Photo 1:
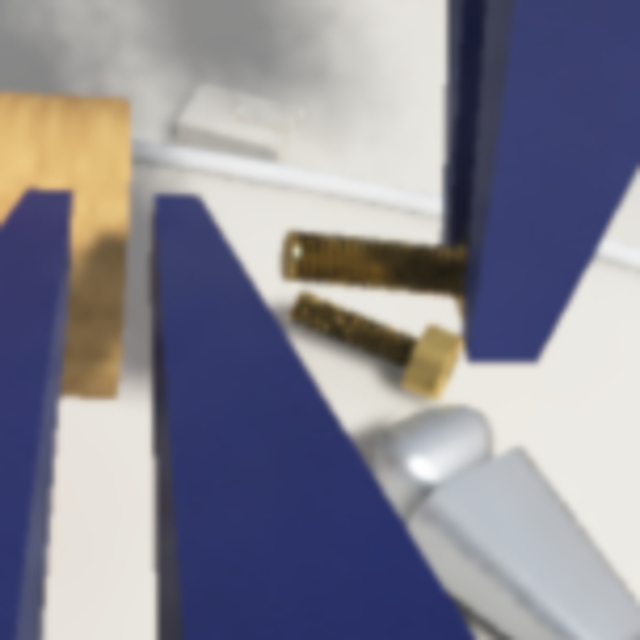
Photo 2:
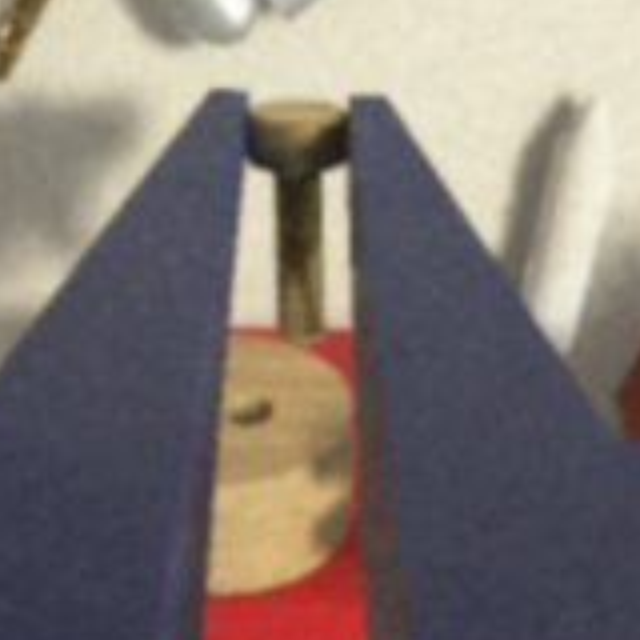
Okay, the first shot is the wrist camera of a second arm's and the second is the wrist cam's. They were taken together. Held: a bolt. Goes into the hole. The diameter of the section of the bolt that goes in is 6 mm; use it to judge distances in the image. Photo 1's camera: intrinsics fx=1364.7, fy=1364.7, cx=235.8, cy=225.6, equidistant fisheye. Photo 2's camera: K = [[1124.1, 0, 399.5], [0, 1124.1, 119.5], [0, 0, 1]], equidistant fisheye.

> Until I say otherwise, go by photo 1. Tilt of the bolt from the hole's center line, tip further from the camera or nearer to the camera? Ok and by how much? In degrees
4.6° nearer

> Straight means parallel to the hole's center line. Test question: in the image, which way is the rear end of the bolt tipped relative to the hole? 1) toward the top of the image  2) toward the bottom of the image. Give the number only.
2

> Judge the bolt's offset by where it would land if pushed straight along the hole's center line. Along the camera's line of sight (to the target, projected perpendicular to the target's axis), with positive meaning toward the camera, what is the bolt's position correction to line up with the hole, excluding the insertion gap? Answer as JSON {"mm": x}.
{"mm": -11}

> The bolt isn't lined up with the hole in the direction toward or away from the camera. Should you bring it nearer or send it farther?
Farther

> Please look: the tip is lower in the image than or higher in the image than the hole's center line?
Higher

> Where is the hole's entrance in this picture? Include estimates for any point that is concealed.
x=121, y=260

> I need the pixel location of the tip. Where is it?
x=286, y=255

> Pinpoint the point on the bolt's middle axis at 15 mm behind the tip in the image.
x=417, y=268

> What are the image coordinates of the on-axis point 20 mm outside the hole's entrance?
x=294, y=267

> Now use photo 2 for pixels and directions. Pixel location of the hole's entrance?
x=248, y=410

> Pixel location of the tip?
x=301, y=332

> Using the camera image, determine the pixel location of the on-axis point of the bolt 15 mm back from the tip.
x=298, y=214

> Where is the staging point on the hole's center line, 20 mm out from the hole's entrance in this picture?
x=243, y=279

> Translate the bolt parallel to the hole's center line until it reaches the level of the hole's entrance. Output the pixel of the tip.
x=302, y=447

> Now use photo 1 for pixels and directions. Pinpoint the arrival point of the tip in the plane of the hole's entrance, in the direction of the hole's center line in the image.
x=126, y=248

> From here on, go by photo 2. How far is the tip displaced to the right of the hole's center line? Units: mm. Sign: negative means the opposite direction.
7
